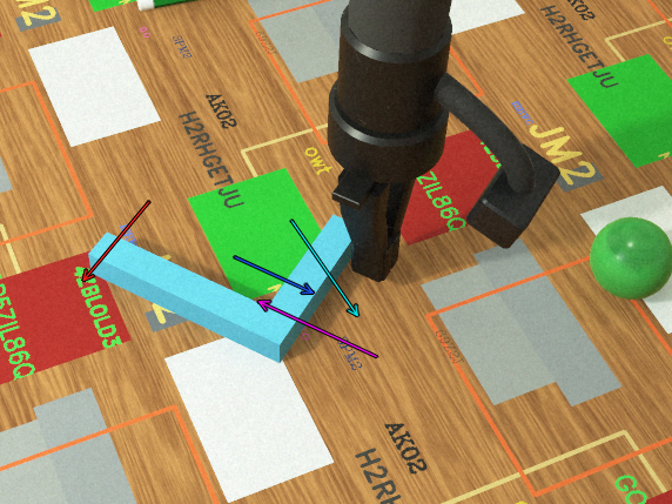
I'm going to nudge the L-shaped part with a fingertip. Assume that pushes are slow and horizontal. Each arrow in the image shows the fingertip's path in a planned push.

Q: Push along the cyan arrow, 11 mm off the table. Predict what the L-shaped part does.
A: It slides, and turns clockwise by about 45° (seen from above).
